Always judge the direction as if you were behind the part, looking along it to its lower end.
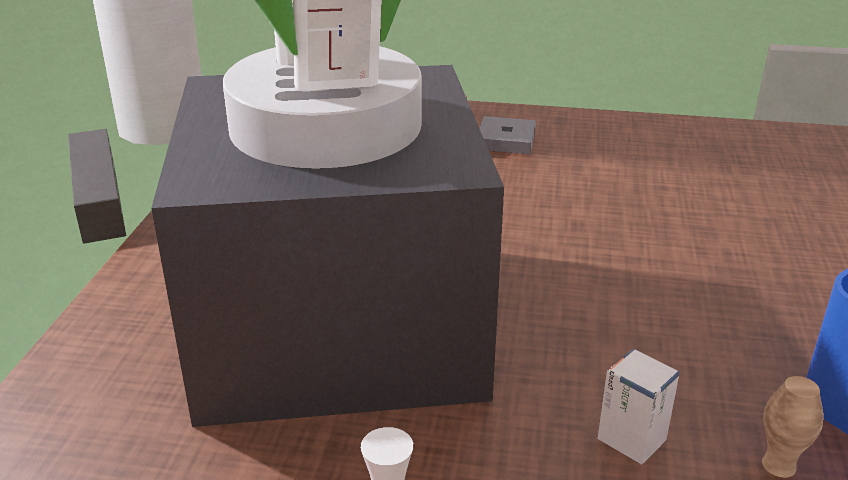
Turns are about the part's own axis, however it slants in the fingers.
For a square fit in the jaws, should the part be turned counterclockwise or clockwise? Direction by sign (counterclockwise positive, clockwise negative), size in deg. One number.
8
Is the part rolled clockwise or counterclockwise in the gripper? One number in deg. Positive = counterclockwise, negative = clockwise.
-8
